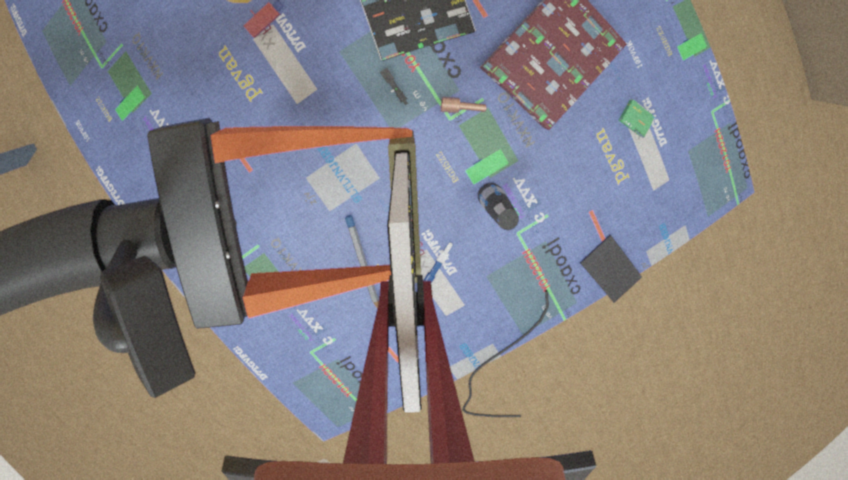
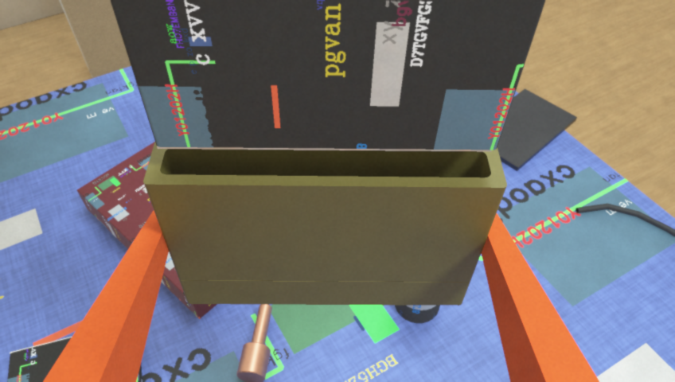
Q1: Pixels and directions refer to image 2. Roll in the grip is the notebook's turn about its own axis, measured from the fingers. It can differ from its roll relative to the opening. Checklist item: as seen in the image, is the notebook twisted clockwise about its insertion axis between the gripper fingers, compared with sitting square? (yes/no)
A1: No

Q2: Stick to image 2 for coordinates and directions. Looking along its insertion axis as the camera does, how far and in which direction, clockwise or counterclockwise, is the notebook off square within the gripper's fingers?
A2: It's 3° counterclockwise off square in the fingers.

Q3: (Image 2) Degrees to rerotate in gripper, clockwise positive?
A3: +3°
